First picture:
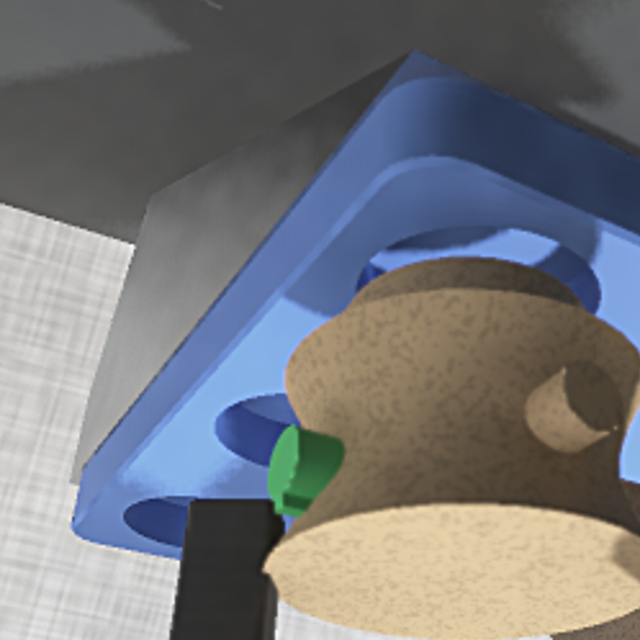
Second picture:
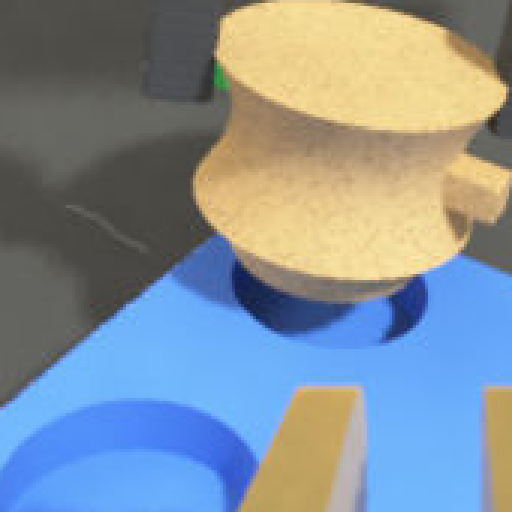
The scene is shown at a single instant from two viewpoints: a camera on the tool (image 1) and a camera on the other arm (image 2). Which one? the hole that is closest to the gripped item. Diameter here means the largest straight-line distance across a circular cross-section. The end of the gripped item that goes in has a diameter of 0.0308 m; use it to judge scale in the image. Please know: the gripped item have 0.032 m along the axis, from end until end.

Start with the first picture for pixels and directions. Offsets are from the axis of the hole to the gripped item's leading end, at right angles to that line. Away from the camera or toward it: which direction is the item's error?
Toward the camera.
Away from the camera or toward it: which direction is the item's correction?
Away from the camera.
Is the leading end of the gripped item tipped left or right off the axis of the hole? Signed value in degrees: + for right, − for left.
-1
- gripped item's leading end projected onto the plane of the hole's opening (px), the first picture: [467, 289]
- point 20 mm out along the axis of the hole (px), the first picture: [475, 443]
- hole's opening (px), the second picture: [331, 283]
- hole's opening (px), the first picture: [478, 300]
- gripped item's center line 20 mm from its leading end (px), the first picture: [466, 477]
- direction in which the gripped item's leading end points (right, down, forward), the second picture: [-0.21, 0.88, 0.43]
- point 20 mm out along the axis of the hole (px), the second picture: [350, 175]
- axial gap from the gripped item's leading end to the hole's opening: 5.5 mm
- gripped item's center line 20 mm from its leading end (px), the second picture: [347, 133]
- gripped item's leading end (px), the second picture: [326, 245]
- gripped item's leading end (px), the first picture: [466, 327]
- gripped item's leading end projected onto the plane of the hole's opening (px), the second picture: [321, 273]
